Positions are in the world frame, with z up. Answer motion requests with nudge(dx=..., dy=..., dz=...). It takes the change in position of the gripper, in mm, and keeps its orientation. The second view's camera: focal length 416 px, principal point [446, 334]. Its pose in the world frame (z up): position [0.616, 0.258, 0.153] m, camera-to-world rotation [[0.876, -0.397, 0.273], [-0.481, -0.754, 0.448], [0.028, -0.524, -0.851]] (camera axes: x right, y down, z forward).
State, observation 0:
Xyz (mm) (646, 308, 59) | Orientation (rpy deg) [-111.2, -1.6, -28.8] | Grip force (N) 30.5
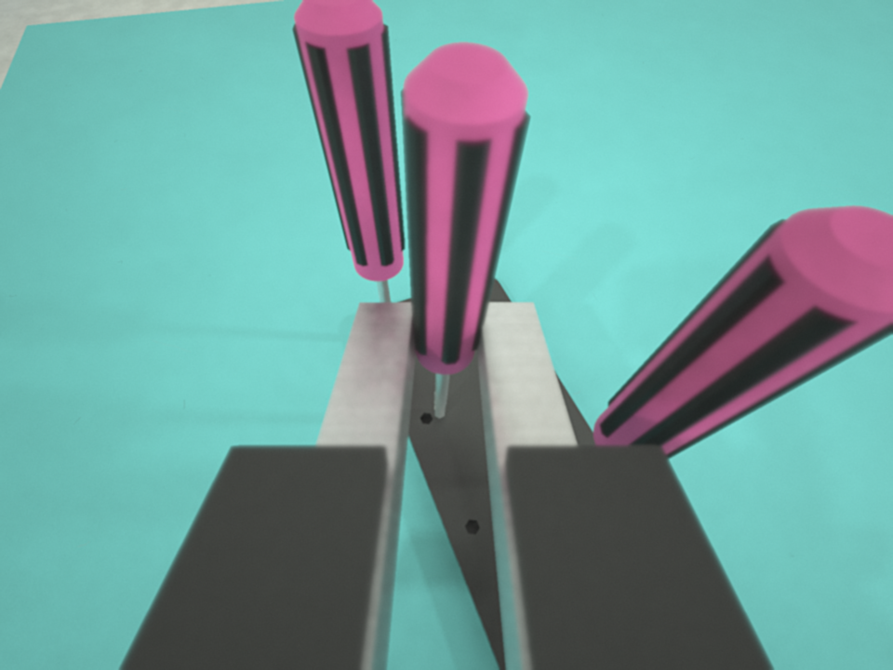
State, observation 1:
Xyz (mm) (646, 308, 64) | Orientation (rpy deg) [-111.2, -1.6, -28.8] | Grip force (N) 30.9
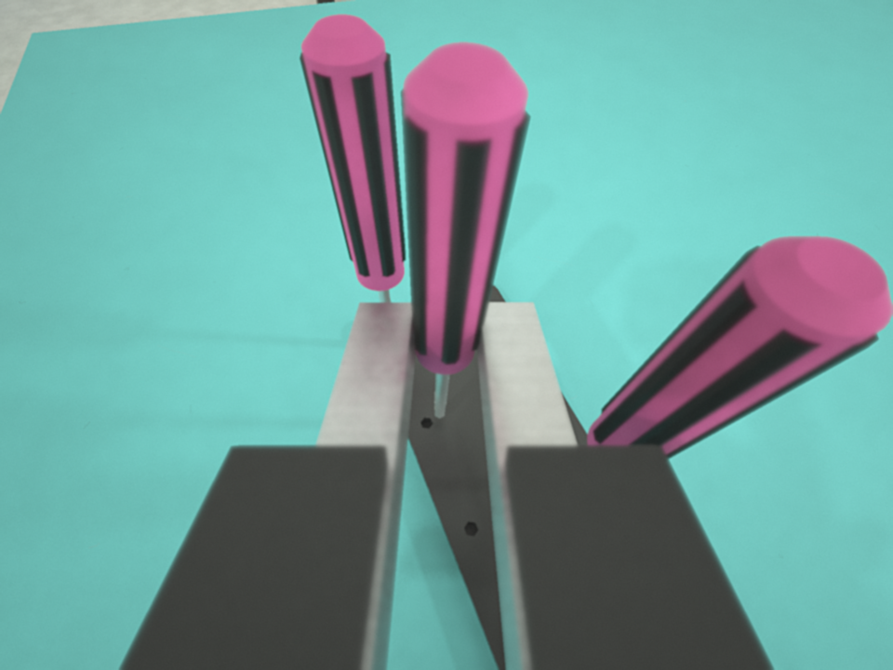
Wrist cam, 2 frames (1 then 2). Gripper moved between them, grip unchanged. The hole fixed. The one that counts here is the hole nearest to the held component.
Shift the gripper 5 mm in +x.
nudge(dx=5, dy=0, dz=0)
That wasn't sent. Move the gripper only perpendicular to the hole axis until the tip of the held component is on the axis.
nudge(dx=-5, dy=1, dz=0)
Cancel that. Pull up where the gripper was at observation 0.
(646, 308, 59)
